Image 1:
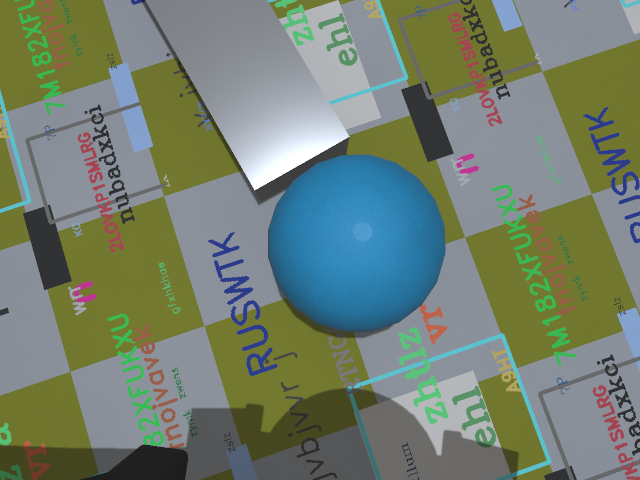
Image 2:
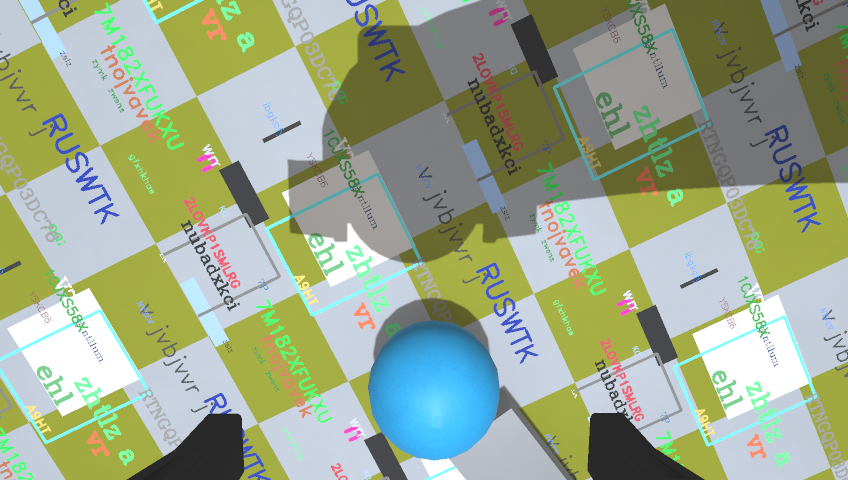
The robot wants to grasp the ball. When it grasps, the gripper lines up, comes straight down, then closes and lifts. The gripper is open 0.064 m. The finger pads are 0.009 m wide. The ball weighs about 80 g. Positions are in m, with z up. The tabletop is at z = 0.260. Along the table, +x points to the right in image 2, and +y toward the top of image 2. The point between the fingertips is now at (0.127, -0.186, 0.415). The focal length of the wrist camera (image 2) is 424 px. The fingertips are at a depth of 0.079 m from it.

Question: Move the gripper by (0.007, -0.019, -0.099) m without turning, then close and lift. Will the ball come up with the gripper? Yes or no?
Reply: No
